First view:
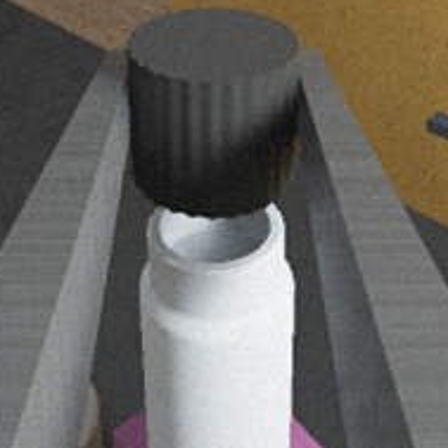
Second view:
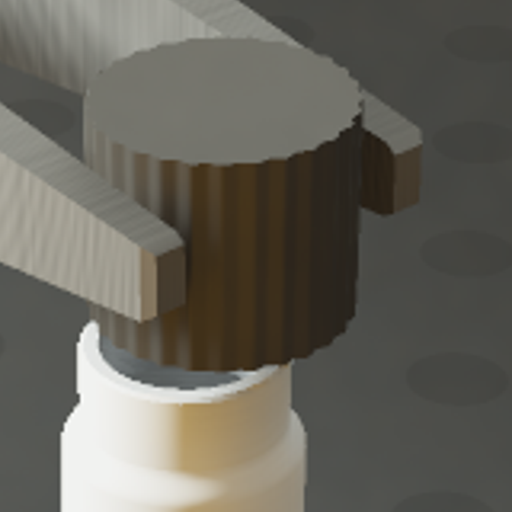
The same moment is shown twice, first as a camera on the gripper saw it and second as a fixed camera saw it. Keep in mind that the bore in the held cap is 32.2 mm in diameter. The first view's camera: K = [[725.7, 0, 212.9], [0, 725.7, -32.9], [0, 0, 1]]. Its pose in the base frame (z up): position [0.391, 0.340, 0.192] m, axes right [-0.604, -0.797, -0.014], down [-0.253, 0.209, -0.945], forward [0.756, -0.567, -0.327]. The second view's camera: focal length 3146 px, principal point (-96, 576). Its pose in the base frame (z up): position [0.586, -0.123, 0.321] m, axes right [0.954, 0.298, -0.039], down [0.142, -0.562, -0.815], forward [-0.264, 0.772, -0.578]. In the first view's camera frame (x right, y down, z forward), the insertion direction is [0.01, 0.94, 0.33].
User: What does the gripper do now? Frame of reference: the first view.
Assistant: Shift the held cap 7.4 mm nearer to the camera. Then guide it straight on.
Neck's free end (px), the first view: (215, 223)
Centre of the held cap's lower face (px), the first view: (213, 165)
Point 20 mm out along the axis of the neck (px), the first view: (214, 147)
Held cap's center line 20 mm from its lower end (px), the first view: (213, 89)
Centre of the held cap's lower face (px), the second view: (221, 302)
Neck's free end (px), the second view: (185, 343)
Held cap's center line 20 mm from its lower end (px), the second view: (222, 176)
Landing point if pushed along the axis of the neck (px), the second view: (220, 363)
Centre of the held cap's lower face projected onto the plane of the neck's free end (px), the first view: (214, 202)
